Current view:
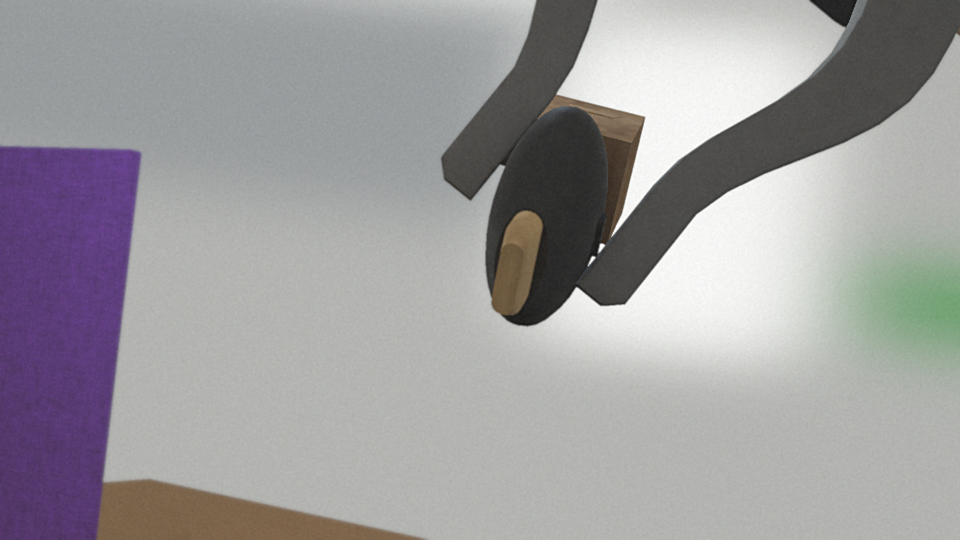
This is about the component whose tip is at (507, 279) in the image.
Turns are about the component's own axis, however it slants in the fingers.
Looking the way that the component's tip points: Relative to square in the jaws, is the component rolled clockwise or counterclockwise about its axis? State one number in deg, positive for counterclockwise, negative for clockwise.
-26
